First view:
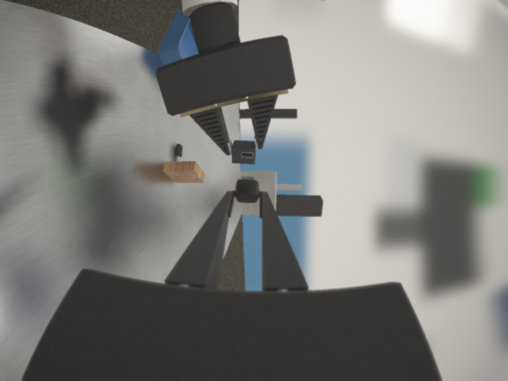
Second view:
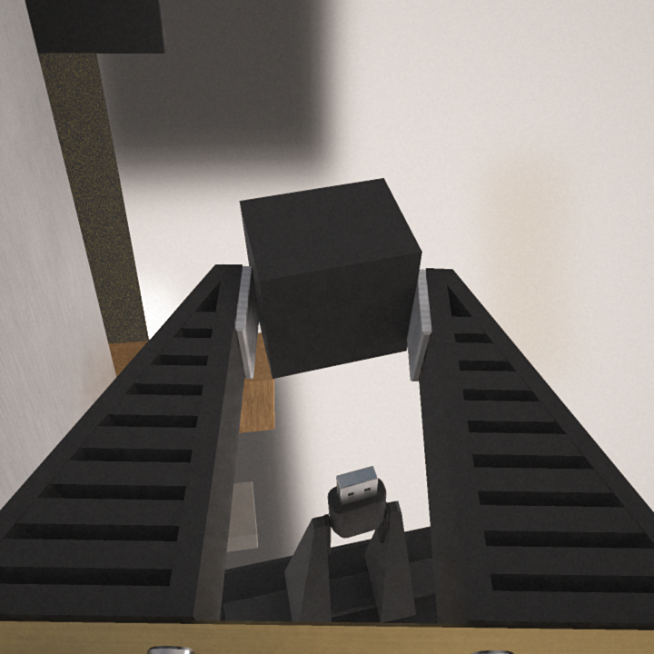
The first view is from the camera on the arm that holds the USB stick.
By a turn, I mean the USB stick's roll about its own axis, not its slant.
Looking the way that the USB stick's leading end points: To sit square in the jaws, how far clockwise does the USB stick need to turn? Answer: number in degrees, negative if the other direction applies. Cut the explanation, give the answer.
-4
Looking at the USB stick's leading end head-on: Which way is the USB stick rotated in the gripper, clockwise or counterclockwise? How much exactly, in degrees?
Counterclockwise, 4 degrees
